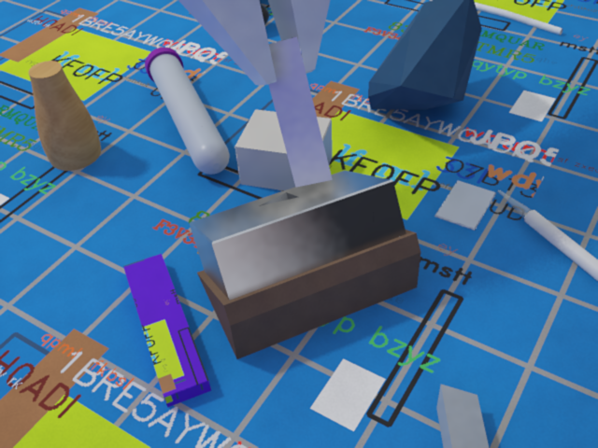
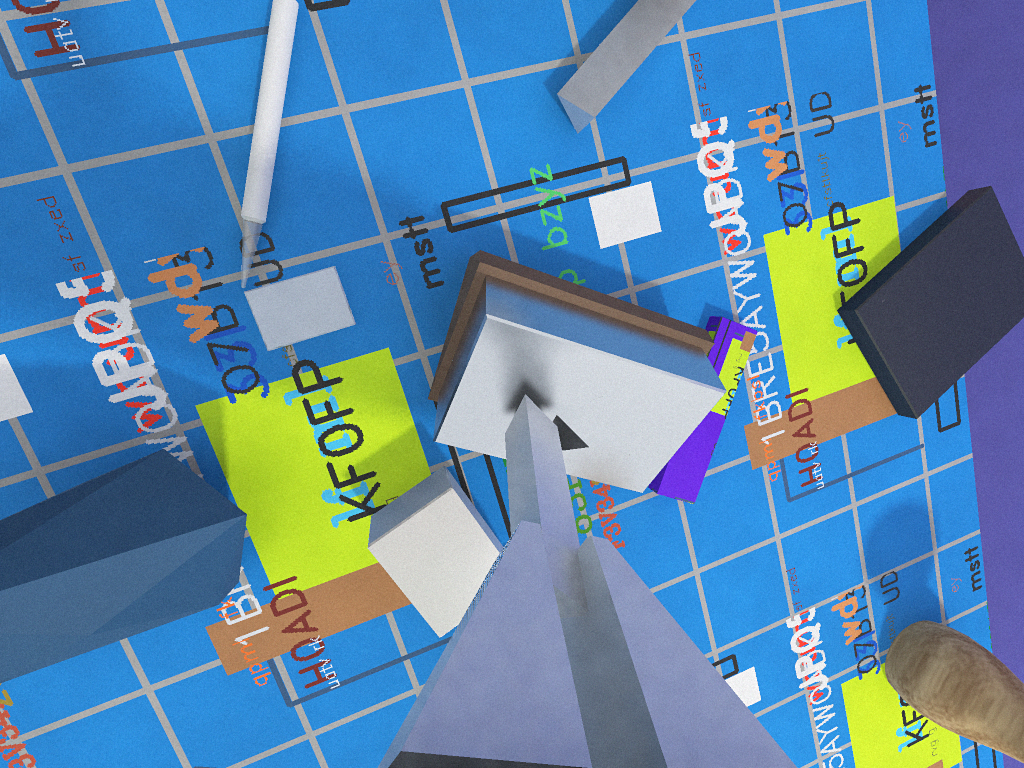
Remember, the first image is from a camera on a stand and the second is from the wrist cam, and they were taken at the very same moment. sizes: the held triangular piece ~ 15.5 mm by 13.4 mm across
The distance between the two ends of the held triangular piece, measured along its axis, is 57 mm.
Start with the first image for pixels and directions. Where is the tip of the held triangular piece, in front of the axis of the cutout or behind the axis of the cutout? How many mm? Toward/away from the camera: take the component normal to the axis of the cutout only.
in front, 4 mm
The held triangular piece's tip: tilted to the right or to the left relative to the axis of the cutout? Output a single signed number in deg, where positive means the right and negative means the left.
-1
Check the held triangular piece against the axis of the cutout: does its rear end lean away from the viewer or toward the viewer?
toward
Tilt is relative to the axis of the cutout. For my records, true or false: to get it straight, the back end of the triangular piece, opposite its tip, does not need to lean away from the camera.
False
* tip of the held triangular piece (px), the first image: (315, 180)
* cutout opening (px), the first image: (281, 198)
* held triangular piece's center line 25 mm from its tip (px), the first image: (300, 121)
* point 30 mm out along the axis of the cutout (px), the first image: (261, 129)
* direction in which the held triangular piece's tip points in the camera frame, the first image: [0.25, 0.93, 0.28]
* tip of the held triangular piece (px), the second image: (529, 418)
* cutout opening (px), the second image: (559, 439)
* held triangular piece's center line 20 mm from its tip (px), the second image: (535, 469)
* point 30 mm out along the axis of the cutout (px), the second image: (572, 519)
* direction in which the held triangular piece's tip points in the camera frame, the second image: [-0.05, -0.59, 0.81]
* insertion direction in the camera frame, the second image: [-0.04, -0.62, 0.78]
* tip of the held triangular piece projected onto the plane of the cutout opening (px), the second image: (528, 409)
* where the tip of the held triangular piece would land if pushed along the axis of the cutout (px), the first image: (318, 190)
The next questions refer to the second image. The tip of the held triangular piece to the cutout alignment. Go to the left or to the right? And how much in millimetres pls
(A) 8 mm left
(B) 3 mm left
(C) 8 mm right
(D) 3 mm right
C
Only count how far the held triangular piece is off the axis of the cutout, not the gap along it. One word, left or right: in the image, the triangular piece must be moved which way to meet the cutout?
right
